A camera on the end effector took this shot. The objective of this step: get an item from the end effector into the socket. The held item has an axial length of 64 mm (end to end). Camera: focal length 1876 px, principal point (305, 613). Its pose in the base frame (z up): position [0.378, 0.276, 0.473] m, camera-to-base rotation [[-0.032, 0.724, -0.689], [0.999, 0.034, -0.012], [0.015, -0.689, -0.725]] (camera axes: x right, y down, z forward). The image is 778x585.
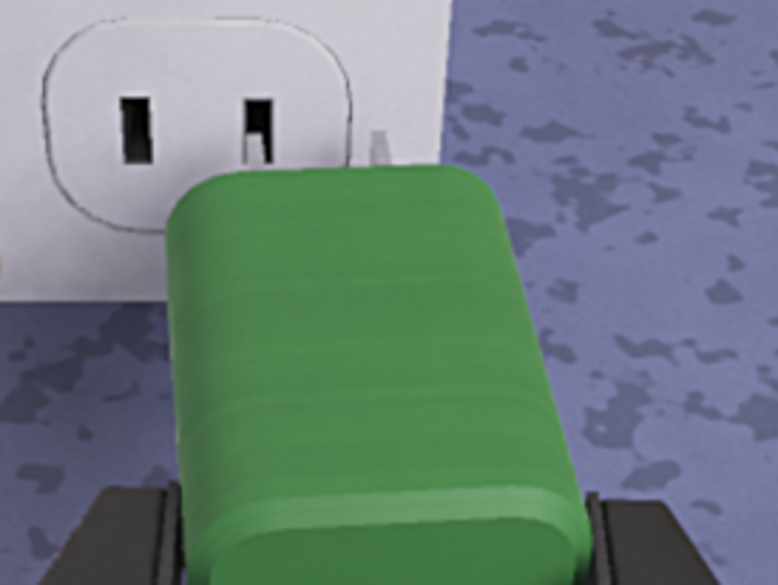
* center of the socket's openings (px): (197, 131)
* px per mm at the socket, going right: 9.6
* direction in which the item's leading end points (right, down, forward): [-0.09, -0.73, 0.68]
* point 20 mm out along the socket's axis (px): (192, 244)
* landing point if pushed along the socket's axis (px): (313, 131)
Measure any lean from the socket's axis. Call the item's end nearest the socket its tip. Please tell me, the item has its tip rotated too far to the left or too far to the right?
Too far to the left.
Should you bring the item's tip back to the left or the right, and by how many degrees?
The right, 5°
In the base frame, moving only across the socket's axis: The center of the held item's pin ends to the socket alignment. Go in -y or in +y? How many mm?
-y, 12.1 mm
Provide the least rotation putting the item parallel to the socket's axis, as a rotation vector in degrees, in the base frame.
[0, 0, -5]
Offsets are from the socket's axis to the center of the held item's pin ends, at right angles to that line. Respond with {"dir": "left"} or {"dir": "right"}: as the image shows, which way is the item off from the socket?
{"dir": "right"}
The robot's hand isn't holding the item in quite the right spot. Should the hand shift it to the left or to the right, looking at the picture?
It should shift it to the left.
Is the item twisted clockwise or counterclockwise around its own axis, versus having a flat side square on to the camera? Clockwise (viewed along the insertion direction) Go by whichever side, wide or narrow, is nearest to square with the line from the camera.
clockwise
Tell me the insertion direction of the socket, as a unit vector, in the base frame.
[-1.00, -0.05, 0.00]
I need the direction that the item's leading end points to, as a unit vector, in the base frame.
[-0.99, -0.12, 0.00]
